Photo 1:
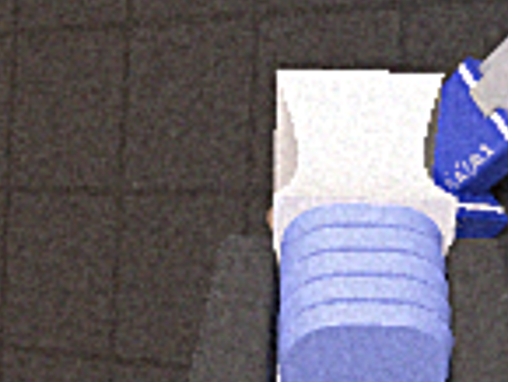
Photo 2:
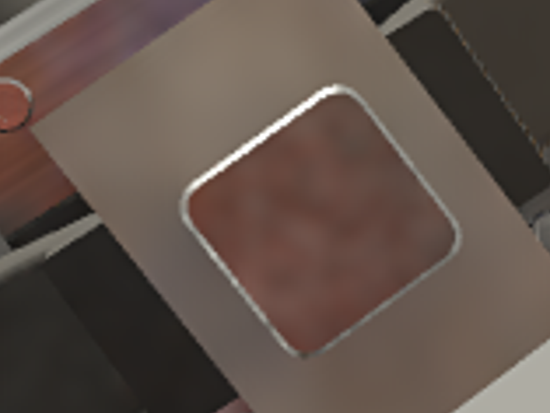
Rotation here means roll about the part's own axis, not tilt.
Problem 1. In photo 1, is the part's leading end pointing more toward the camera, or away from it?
away
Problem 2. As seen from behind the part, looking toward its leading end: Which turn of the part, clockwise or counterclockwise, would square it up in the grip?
counterclockwise
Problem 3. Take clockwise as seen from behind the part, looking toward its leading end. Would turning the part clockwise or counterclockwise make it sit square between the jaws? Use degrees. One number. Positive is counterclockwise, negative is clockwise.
2
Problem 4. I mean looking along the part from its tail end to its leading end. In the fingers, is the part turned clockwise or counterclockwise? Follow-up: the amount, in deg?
2° clockwise
